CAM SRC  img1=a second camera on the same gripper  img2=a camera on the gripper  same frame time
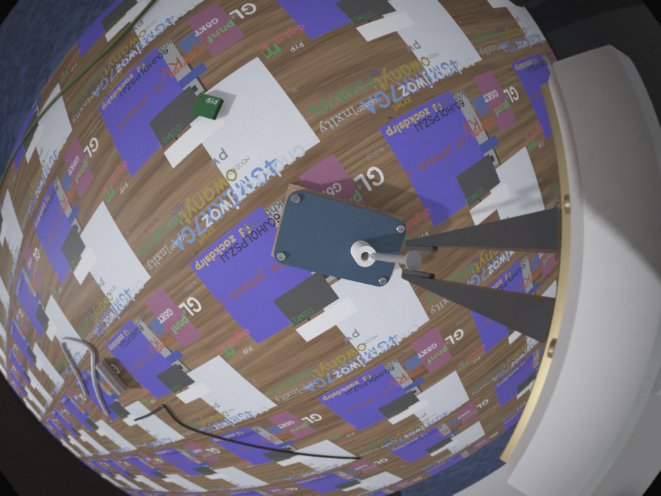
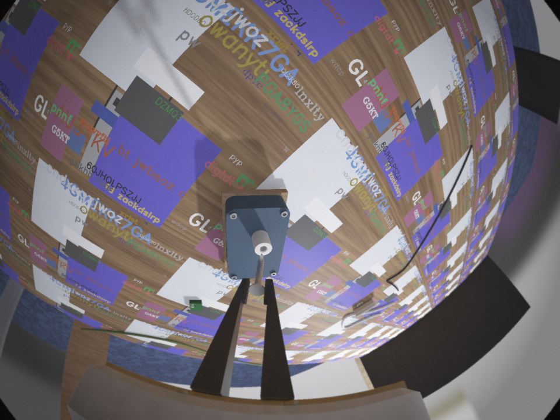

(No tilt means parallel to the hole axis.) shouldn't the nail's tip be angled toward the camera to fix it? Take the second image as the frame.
yes
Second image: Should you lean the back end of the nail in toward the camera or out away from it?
away
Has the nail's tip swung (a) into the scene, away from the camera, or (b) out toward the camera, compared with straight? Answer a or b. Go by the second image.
a
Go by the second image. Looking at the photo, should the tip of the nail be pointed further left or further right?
It should be pointed further left.
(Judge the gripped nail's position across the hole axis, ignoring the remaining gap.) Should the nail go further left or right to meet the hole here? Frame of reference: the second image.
right
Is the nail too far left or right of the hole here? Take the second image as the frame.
left
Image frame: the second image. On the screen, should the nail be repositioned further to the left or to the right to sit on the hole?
It should be repositioned further to the right.
